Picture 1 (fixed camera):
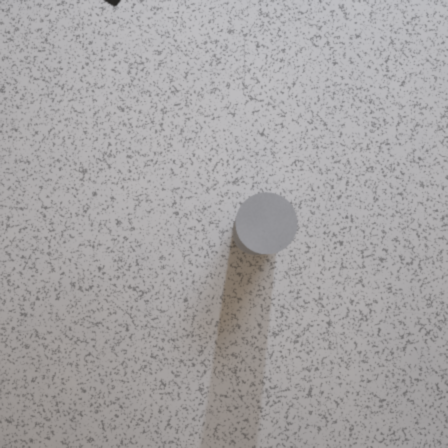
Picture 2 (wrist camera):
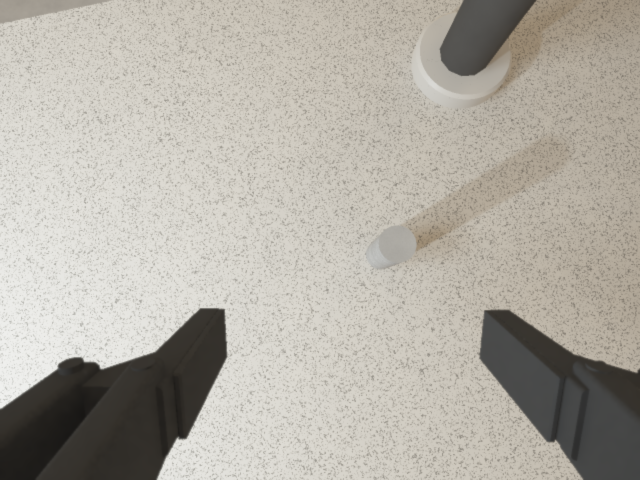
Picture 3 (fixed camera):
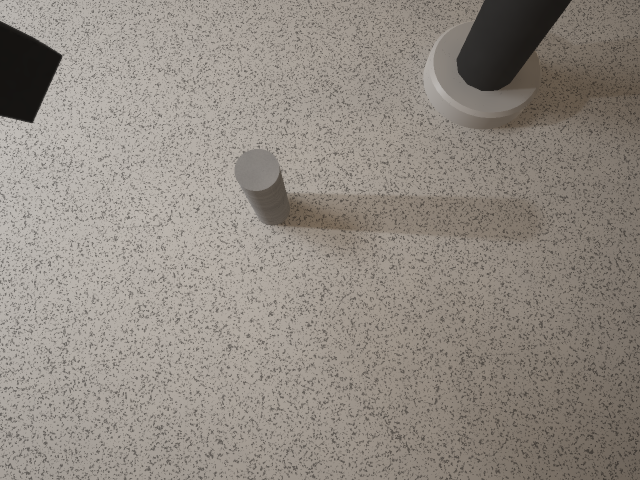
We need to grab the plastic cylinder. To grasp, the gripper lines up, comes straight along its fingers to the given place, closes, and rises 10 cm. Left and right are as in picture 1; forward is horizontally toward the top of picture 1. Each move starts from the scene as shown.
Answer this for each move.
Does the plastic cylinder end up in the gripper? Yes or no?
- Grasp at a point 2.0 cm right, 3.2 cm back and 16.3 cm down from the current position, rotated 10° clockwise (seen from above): No
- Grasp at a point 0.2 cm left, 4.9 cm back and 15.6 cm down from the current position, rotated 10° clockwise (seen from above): No
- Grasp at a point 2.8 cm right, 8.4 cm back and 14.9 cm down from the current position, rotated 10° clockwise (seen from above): No
